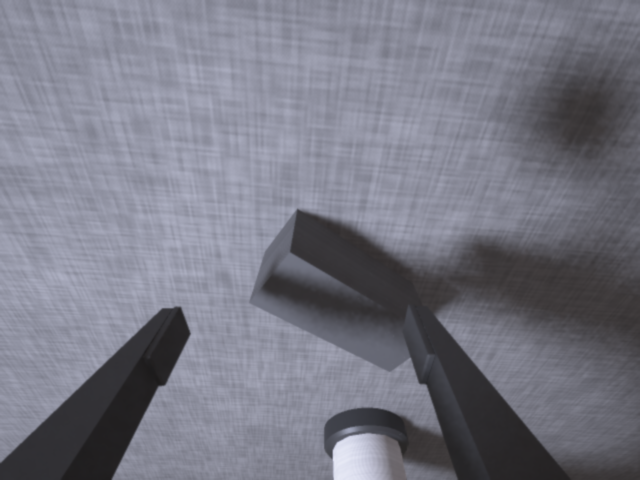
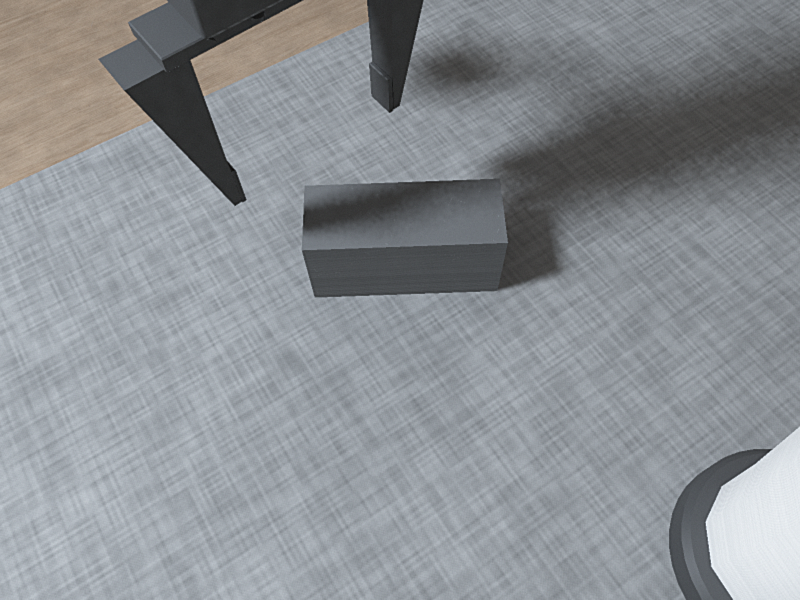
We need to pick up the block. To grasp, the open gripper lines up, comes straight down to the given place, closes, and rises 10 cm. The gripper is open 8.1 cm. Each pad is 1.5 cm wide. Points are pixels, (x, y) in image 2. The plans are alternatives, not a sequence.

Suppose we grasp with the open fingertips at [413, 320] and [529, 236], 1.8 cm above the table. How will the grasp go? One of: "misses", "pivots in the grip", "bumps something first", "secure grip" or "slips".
slips

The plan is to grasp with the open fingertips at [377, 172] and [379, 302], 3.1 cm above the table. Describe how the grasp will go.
It's held firmly, and lifts cleanly.

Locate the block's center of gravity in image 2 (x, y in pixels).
[404, 240]

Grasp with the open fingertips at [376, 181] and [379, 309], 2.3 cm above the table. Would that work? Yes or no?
Yes

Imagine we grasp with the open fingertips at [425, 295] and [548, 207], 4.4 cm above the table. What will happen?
It slips out as the fingers close.

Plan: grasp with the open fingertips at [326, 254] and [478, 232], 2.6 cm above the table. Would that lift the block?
No

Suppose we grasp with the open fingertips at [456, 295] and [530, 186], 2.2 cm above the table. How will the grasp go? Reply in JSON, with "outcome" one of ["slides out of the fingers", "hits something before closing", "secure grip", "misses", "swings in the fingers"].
{"outcome": "slides out of the fingers"}

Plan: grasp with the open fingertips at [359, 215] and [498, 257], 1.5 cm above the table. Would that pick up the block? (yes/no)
no

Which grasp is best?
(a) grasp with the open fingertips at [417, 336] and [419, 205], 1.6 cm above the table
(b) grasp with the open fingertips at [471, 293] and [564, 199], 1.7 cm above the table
(a)
